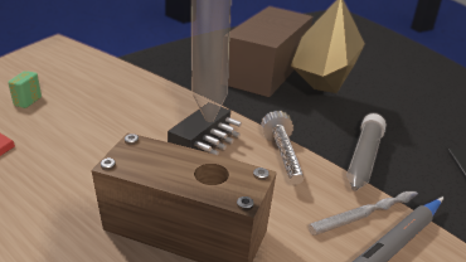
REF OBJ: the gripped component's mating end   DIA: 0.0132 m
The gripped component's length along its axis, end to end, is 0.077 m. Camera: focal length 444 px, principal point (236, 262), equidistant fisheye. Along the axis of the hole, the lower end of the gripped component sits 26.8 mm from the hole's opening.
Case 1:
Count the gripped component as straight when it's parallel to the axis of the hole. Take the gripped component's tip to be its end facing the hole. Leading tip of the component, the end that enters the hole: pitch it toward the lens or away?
Away

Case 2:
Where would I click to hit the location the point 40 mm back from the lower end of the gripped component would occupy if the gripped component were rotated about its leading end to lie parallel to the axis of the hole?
(214, 22)

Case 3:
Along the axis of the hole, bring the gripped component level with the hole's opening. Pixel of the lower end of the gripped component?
(207, 173)

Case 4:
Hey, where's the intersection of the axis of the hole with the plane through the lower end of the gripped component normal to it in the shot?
(214, 120)

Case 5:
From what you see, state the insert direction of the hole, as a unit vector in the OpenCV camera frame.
[-0.07, 0.64, 0.76]

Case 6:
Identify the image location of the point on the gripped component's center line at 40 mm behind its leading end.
(210, 21)

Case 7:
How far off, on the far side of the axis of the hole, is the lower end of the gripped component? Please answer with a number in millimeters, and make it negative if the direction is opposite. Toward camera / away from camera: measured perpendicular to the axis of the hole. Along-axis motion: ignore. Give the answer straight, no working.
+0.3

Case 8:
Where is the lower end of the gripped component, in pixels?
(209, 120)

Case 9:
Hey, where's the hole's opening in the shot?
(211, 174)
